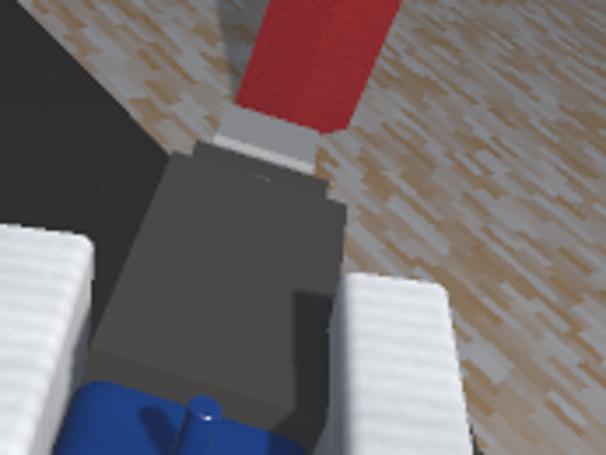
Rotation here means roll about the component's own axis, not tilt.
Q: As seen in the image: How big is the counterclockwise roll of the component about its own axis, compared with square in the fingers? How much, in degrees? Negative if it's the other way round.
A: -9
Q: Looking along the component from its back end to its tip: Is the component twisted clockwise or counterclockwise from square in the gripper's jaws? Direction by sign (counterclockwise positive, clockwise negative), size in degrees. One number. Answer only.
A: -9
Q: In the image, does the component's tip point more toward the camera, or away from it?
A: away
